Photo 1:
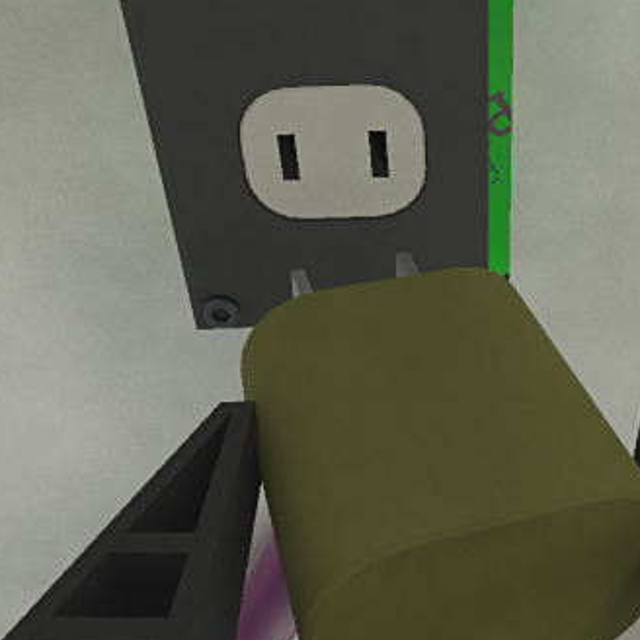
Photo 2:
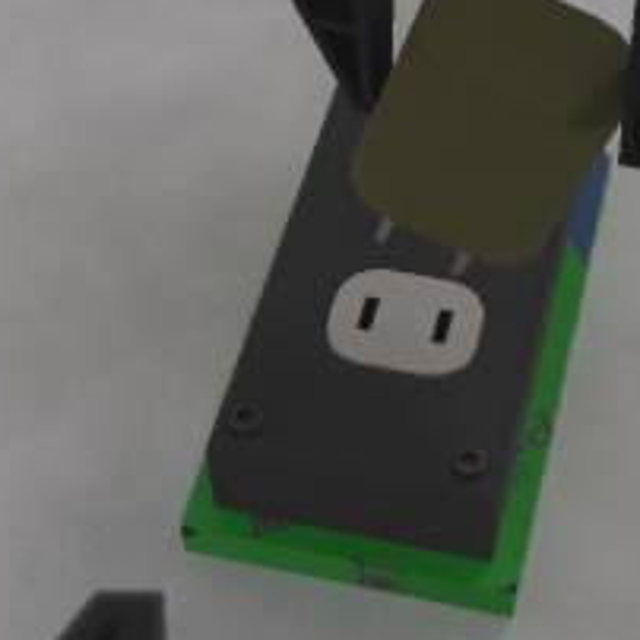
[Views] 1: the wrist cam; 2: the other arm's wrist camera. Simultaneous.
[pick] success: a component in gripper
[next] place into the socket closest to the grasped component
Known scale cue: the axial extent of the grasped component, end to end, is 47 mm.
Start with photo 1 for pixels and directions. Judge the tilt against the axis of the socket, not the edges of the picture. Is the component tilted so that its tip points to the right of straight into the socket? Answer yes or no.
no
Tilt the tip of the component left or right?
Right
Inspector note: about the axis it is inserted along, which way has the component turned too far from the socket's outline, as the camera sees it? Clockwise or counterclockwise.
clockwise
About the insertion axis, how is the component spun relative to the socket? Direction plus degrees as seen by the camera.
CW 3°
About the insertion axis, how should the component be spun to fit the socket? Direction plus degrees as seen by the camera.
CCW 3°
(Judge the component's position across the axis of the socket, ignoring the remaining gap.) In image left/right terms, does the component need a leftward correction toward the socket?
Yes
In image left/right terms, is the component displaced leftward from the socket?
No
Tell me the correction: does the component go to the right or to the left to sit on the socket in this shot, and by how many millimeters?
To the left, 5 millimeters
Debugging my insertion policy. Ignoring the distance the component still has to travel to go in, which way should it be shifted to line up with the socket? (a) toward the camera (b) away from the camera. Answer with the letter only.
a
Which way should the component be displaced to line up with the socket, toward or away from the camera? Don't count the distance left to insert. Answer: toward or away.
toward
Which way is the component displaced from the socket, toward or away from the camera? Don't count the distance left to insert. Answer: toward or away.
away
